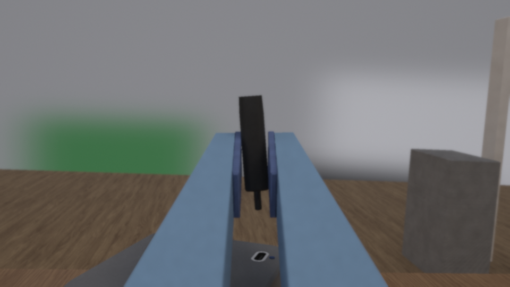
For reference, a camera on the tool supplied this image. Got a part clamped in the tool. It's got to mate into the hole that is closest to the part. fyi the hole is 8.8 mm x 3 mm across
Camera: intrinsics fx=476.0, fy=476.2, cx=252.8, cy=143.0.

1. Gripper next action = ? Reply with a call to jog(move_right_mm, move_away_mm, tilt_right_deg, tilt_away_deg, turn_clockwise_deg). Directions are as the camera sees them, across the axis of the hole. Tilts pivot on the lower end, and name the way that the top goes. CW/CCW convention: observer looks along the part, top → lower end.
jog(1.6, 0.5, 7, -1, 16)

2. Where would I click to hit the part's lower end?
(258, 207)

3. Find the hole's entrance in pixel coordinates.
(260, 256)

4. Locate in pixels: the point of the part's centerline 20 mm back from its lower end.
(254, 151)

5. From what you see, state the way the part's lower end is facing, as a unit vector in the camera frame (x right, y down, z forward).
[0.07, 0.99, 0.09]

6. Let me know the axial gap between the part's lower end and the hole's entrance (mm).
17.6

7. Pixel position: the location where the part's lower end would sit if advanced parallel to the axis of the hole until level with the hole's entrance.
(255, 256)

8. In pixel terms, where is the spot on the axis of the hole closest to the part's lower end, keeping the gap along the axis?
(262, 207)
